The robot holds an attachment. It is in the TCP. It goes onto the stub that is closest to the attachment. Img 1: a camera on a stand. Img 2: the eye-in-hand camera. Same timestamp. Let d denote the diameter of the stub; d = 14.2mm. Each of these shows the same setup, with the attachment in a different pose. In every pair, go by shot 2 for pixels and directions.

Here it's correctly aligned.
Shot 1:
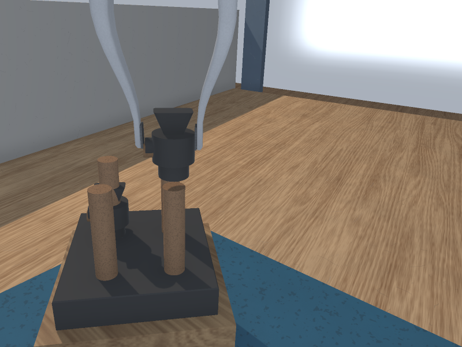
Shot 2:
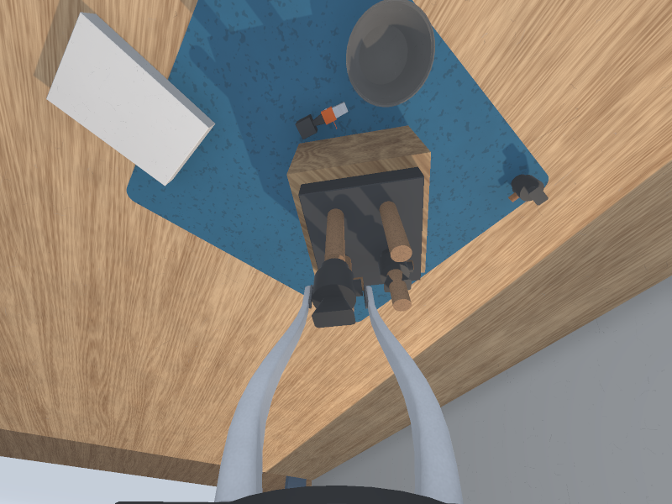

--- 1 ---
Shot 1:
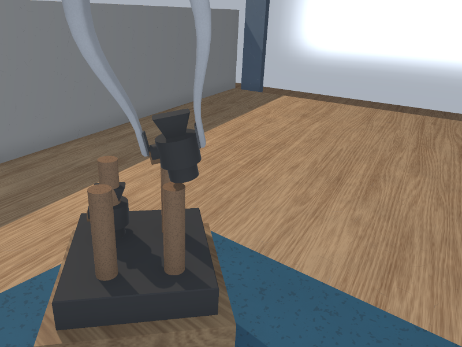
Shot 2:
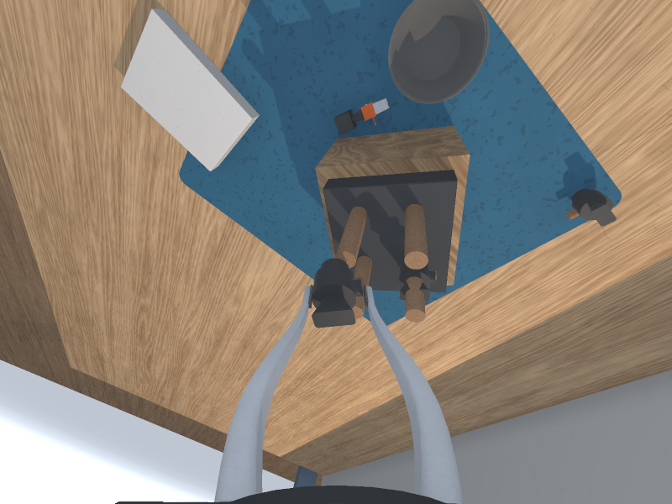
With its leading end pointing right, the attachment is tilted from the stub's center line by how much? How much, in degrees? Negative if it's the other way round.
-11

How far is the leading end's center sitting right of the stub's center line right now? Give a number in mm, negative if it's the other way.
-5

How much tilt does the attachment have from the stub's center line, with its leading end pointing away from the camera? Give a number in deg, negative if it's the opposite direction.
3

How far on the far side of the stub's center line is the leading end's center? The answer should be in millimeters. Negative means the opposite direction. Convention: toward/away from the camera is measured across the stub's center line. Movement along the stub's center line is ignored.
6

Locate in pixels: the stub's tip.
(345, 260)

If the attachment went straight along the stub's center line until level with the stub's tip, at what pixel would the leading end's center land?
(336, 264)

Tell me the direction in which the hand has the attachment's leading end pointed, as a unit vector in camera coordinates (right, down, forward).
[0.01, -0.61, 0.80]

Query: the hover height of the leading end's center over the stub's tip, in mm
5 mm

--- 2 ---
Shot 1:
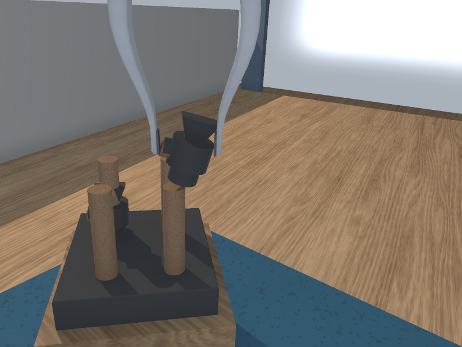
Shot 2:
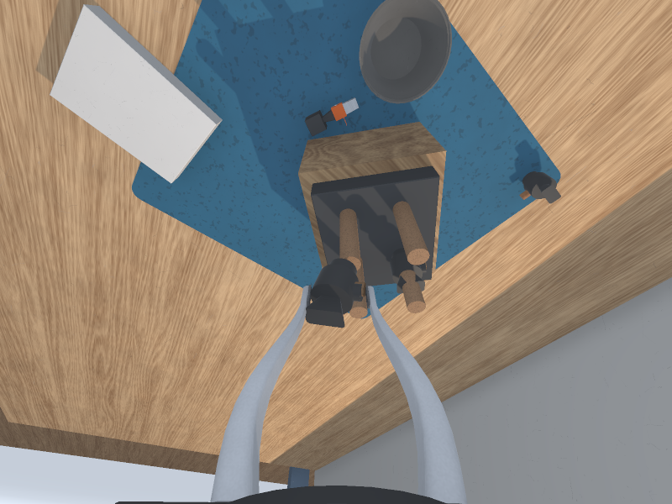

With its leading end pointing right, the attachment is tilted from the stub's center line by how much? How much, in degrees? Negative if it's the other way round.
15

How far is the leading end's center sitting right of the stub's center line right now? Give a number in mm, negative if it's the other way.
-5

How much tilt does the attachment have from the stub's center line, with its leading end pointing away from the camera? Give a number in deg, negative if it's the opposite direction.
1

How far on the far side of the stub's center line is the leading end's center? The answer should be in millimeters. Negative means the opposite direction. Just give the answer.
0

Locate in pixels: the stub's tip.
(350, 264)

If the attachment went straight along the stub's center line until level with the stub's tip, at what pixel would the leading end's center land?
(342, 264)

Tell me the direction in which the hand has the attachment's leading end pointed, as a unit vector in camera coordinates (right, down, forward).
[0.27, -0.60, 0.76]

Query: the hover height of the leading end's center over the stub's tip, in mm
5 mm

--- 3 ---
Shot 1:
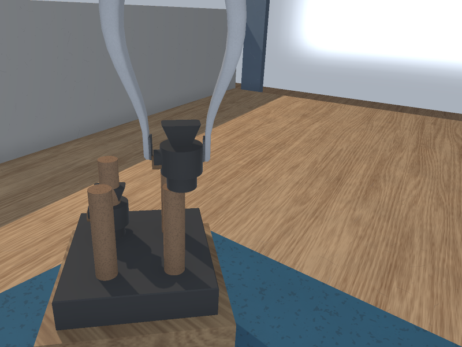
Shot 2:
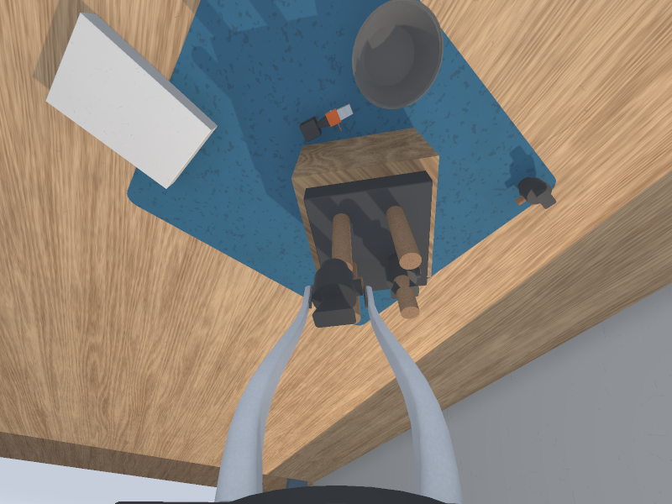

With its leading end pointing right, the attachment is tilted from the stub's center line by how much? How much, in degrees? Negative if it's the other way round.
-1

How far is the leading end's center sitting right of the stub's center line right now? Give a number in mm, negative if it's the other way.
-5

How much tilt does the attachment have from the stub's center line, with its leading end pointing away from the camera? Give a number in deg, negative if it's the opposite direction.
1

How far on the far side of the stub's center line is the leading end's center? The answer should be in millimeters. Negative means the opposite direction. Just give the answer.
0

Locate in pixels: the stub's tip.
(342, 269)

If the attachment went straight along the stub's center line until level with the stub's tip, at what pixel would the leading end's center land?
(334, 269)

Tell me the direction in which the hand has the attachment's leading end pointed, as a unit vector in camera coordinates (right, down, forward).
[-0.01, -0.59, 0.81]

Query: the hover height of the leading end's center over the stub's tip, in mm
0 mm

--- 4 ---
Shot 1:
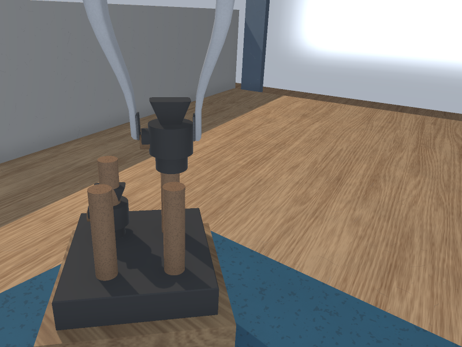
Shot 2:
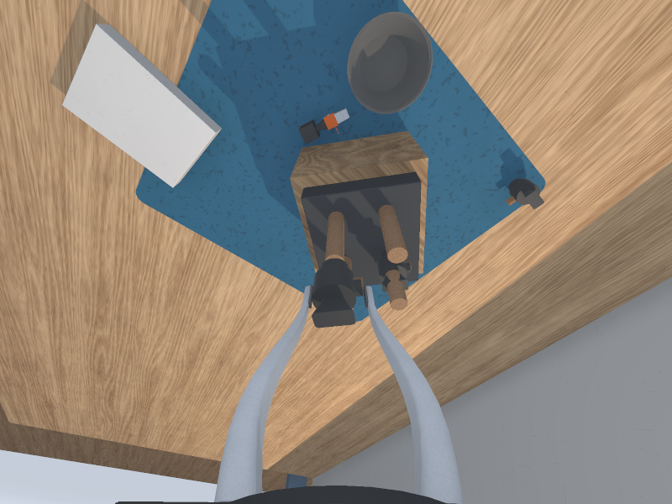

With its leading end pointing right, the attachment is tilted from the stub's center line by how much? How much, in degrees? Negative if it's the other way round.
-1

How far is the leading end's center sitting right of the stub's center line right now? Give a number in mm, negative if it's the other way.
0

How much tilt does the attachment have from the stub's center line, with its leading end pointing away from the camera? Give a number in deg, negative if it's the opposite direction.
0

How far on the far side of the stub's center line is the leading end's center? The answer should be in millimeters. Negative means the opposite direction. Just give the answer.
-7

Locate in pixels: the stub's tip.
(334, 262)

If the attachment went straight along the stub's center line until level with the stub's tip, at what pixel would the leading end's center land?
(335, 254)

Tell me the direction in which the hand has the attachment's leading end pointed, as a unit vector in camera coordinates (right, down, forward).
[0.01, -0.61, 0.80]

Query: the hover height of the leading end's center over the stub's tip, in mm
15 mm

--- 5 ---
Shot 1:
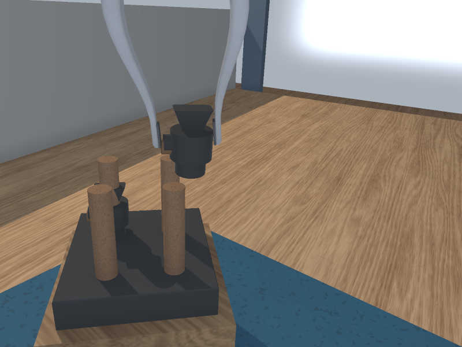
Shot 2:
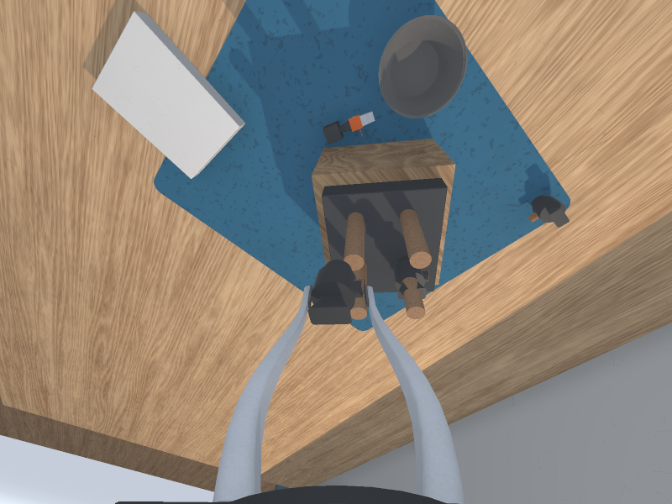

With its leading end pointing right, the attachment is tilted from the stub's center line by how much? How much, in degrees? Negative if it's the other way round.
2

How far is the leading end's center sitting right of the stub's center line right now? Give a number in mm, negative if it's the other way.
-10

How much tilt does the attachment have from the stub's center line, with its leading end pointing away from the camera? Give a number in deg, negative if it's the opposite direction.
3

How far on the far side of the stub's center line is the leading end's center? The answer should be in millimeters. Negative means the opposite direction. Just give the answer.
1

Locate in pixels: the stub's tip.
(353, 262)

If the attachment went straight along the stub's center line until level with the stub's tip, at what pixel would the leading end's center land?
(339, 262)

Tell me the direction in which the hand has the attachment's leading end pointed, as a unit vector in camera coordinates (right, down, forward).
[0.11, -0.52, 0.84]

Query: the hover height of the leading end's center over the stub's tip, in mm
10 mm
